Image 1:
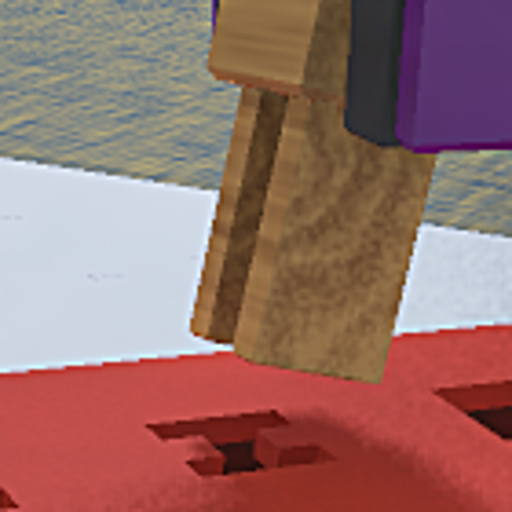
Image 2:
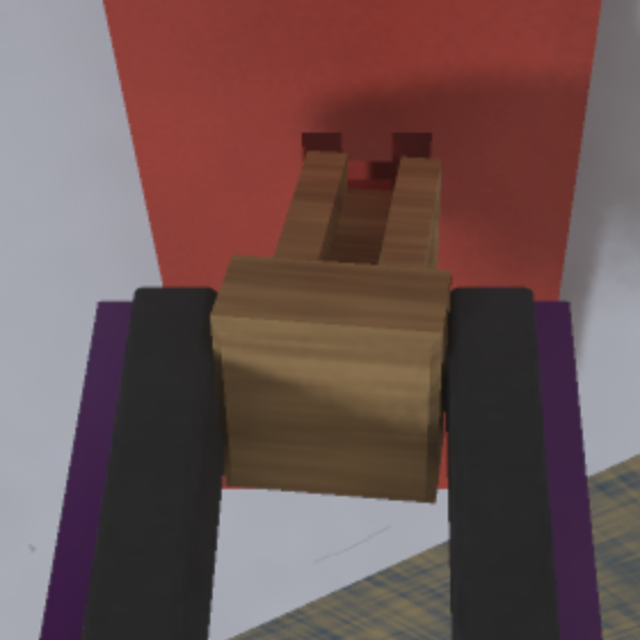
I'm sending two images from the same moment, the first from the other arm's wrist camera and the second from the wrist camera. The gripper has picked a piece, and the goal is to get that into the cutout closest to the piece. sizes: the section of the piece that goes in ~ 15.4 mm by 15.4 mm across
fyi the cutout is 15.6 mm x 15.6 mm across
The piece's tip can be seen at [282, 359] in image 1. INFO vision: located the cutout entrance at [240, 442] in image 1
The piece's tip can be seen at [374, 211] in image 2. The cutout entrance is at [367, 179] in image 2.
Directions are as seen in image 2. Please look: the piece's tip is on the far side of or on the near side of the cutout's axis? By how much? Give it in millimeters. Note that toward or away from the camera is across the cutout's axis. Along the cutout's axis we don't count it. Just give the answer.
4.0 mm to the near side
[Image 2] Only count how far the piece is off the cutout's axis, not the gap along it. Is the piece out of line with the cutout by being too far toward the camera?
Yes
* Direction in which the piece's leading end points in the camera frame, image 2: [0.11, -0.62, 0.78]
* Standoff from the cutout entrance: 9.2 mm
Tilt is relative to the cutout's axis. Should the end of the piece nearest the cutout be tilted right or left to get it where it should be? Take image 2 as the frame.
left
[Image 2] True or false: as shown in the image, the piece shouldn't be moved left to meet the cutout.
False
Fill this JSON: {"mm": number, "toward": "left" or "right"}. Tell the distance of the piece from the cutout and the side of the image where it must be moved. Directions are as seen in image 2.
{"mm": 0.9, "toward": "left"}
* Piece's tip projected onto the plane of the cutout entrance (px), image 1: [278, 441]
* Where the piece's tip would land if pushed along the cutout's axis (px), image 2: [375, 156]
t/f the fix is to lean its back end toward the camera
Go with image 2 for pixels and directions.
false
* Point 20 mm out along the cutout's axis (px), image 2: [365, 303]
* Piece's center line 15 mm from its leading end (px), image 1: [316, 217]
